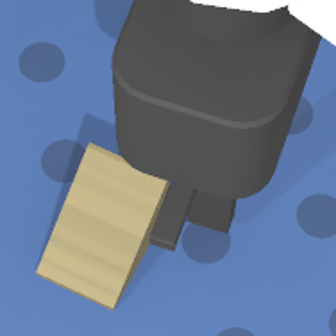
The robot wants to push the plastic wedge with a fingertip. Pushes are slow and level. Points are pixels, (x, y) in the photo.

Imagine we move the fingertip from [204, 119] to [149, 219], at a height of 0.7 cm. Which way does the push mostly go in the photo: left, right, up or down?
down

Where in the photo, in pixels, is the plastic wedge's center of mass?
[109, 217]

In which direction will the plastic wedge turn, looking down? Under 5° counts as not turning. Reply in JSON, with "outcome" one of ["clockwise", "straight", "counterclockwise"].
{"outcome": "clockwise"}
